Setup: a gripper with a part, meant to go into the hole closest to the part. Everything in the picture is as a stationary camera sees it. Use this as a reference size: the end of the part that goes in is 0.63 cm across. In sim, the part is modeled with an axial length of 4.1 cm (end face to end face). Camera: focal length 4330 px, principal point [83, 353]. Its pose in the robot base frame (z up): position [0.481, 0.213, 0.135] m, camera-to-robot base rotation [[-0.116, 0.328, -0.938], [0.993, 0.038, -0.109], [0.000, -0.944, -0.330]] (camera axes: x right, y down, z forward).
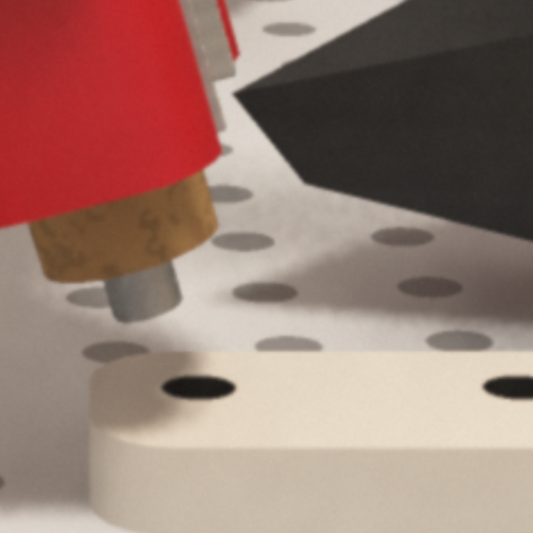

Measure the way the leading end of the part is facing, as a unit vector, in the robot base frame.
[0.01, 0.28, -0.96]

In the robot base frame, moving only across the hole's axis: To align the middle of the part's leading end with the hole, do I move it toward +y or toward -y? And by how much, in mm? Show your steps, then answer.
Move to the right ≈ 4.4 mm, along [-0.09, 1.00, 0.00]
Move further from the camera ≈ -0.6 mm, along [-1.00, -0.09, 0.00]
y: 4.4 × 1.0 + -0.6 × -0.09 = 4.5 mm
Answer: 4.5 mm +y

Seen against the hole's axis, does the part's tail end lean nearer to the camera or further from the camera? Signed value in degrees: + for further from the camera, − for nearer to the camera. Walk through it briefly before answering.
If it were straight, the part would be seen about 71° from end-on
It's seen about 74° from end-on
Its tail end leans 74 - 71 = 3° further from the camera, so its leading end points nearer to the camera
Answer: 3

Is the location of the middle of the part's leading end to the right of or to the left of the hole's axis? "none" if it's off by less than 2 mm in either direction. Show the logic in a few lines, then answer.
Leading end at [148, 309], hole at [198, 387]
Gap along the axis ≈ 7.0 mm
Pushed straight in, it lands at [148, 385]
Its miss has a component of 50.6 px to the left
Scale that way ≈ 11.49 px/mm
Offset = 50.6 / 11.49 = 4.4 mm
Answer: Left

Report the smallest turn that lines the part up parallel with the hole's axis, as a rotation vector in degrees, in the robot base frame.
[-16, 0, 0]

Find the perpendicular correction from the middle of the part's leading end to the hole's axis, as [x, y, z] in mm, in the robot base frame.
[0.1, 4.4, 0.0]
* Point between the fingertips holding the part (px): [101, 135]
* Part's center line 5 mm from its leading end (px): [133, 256]
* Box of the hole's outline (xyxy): [161, 375, 236, 400]
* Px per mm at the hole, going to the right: 11.5
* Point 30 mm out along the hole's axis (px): [202, 54]
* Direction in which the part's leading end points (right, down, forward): [0.28, 0.92, 0.28]
